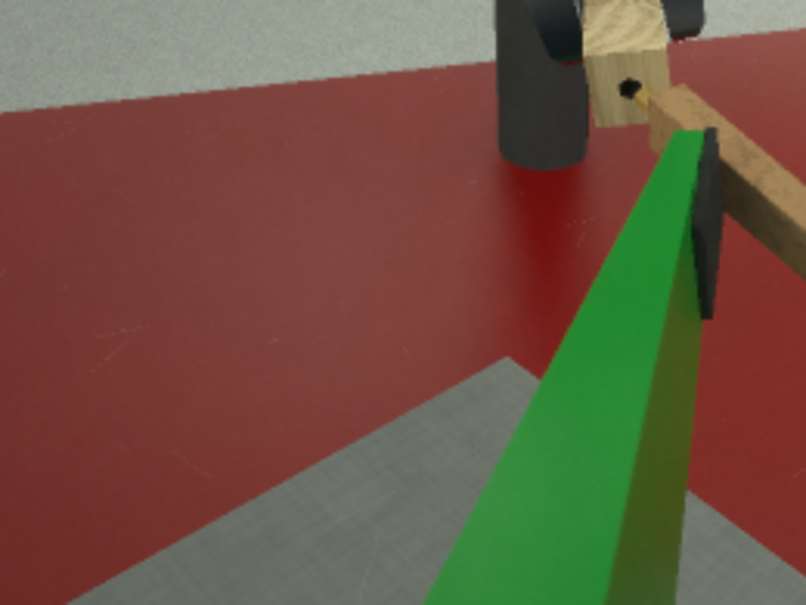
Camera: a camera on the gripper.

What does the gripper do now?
Swing the gripped piece's tail end 29 degrees to the left, pivoting on its tip. Twist it 4 degrees anticlockwise, as seen from its tail end. Shift the gripped piece 0.19 cm to the left. Then push it straight in.
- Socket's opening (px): [630, 89]
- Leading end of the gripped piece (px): [642, 96]
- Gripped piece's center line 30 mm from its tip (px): [755, 191]
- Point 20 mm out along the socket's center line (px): [634, 161]
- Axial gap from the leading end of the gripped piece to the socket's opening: 0.17 cm
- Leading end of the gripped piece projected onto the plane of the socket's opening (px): [642, 91]
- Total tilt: 29 degrees
